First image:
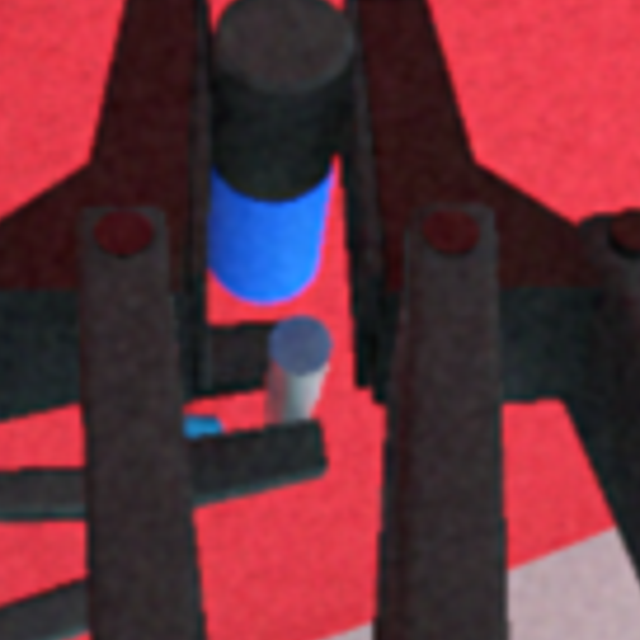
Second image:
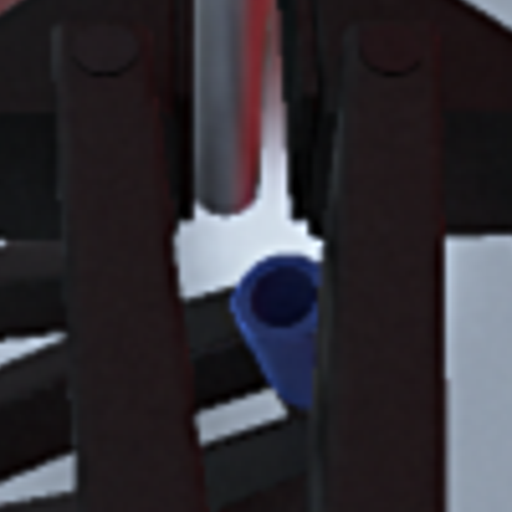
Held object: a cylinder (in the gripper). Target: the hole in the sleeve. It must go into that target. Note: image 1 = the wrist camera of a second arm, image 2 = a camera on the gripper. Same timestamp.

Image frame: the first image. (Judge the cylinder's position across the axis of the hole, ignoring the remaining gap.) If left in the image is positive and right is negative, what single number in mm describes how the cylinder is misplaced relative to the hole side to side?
-5.9 mm
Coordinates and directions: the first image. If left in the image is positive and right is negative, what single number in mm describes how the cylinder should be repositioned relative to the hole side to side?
+5.9 mm
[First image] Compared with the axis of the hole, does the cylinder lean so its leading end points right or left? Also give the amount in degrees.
0°
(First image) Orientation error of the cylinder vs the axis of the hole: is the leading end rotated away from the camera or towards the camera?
Towards
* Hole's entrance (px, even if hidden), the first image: (262, 255)
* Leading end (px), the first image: (301, 344)
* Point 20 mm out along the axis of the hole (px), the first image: (255, 334)
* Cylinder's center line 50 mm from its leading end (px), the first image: (288, 406)
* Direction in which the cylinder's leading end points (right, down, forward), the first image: [-0.01, -0.37, -0.93]
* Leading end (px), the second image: (225, 188)
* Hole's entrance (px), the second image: (283, 296)
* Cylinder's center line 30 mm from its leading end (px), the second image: (231, 11)
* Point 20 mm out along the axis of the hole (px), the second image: (248, 218)
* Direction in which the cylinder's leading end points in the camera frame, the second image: [-0.01, 0.70, 0.72]
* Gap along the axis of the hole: 18.6 mm
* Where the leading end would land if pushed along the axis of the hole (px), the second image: (258, 262)
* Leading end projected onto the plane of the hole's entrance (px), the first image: (313, 272)
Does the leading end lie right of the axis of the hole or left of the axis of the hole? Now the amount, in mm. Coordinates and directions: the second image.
Left, 1.0 mm
